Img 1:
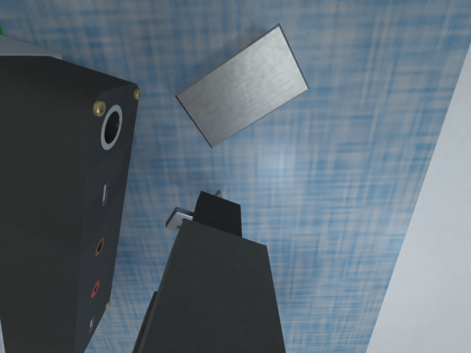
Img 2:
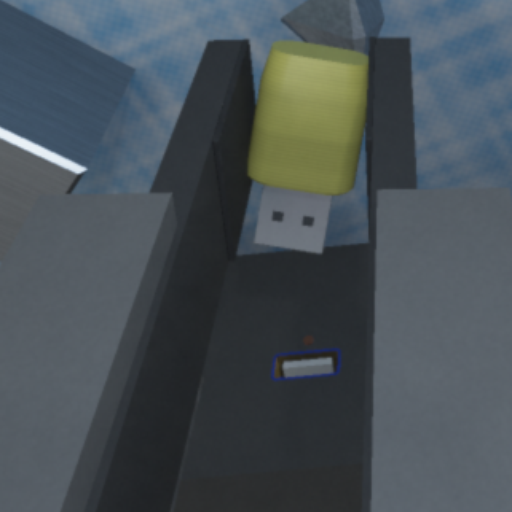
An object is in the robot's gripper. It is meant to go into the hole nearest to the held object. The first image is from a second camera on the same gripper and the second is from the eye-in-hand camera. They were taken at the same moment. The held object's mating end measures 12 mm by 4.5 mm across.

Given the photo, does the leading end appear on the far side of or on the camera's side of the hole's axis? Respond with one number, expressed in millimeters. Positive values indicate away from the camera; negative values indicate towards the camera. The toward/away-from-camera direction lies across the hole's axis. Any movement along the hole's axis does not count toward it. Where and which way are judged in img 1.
-0.4

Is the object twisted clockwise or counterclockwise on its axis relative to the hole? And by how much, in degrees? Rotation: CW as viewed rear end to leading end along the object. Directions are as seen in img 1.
Clockwise, 1 degree

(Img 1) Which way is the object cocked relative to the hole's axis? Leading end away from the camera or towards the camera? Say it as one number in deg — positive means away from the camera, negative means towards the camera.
-23

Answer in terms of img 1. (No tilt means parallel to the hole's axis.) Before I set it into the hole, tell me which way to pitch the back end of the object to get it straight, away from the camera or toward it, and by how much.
Toward the camera by 23°
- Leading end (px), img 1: [170, 217]
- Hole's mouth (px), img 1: [105, 194]
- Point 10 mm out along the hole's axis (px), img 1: [125, 199]
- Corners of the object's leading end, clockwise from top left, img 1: [176, 206], [176, 211], [165, 228], [165, 222]
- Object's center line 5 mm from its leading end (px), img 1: [179, 220]
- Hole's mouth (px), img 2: [306, 364]
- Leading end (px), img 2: [289, 242]
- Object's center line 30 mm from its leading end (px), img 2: [316, 80]
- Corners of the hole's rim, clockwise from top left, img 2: [276, 356], [338, 350], [337, 372], [273, 378]
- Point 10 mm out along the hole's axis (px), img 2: [298, 328]
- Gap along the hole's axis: 34.0 mm
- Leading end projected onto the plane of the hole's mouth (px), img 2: [317, 373]
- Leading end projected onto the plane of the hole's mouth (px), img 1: [102, 200]

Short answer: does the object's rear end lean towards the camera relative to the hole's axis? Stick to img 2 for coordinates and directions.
No

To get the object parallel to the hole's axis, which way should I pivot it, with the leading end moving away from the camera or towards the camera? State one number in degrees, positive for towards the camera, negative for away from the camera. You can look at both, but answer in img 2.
-13
